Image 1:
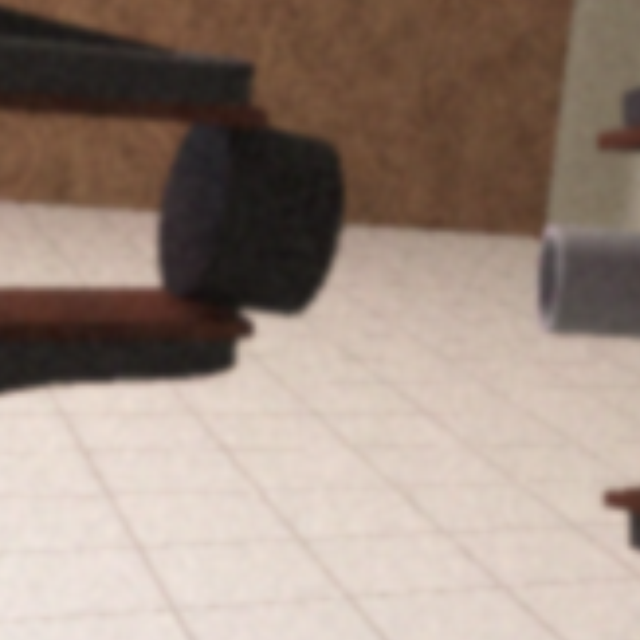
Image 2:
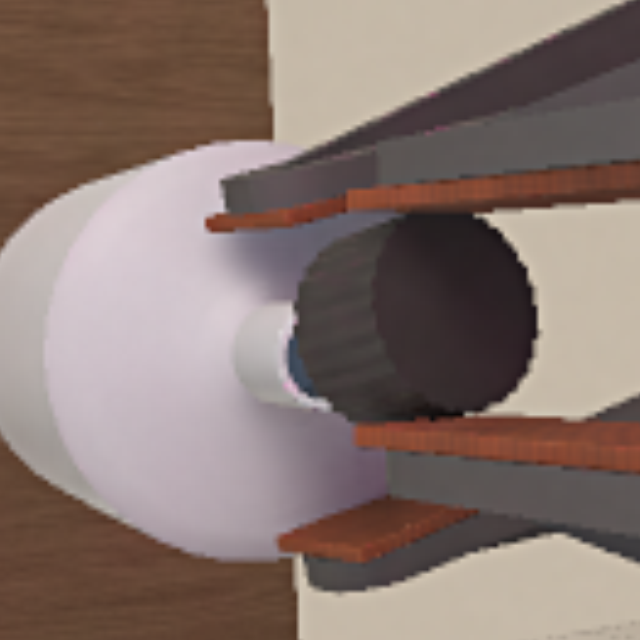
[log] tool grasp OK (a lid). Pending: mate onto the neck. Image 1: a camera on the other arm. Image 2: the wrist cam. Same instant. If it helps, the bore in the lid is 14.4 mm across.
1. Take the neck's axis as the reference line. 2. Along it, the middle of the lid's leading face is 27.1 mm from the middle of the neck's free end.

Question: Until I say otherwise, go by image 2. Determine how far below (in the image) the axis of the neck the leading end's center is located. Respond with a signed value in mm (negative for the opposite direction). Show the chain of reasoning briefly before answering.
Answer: Leading end at [377, 331], neck at [329, 356]
Gap along the axis ≈ 27.1 mm
Pushed straight on, it lands at [298, 329]
Its miss has a component of 25.7 px up in the image
Scale that way ≈ 8.75 px/mm
Offset = 25.7 / 8.75 = 2.9 mm
Answer: -2.9
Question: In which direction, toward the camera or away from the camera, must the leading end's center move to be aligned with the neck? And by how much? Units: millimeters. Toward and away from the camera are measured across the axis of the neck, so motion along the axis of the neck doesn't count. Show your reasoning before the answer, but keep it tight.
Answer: Image 2: leading end at [377, 331], neck at [329, 356]
Image 1: leading end at [304, 228], neck at [547, 279]
Let g be the gap along the axis, d the offset away from image 2's camera, and s the offset downward in image 2
s ≈ -2.9 mm
In image 2 it looks 4.6 mm out along the axis: 0.31 g + 0.95 d + 0.02 s = 4.6
In image 1 it looks 27.1 mm out along the axis: 0.98 g - 0.21 d + 0.06 s = 27.1
Solving: g = 27.0 mm, d = -3.9 mm
Answer: 3.9 mm away
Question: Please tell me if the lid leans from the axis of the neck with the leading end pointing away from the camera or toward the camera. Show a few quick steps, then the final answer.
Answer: Leading end at [377, 331]
10 mm back along its center line: [439, 313]
If it were straight, that would be at [412, 333]
The difference has a component of 27.9 px away from the camera
At about 9.86 px/mm, that's 27.9 / 9.86 = 2.8 mm
Its rear end leans asin(2.8 / 10) = 16° that way, so its leading end points toward the camera
Answer: Toward
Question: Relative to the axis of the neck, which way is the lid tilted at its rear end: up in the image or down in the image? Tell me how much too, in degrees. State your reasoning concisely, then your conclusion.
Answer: Leading end at [377, 331]
10 mm back along its center line: [439, 313]
If it were straight, that would be at [412, 333]
The difference has a component of 21.2 px up in the image
At about 10.46 px/mm, that's 21.2 / 10.46 = 2.0 mm
Its rear end leans asin(2.0 / 10) = 12° that way, so its leading end points down in the image
Answer: 12 degrees up
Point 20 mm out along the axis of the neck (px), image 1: [370, 267]
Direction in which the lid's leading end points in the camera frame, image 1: [0.78, 0.15, 0.61]
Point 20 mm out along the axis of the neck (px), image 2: [388, 361]
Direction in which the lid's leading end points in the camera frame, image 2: [-0.63, 0.17, 0.76]
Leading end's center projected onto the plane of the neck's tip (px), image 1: [543, 245]
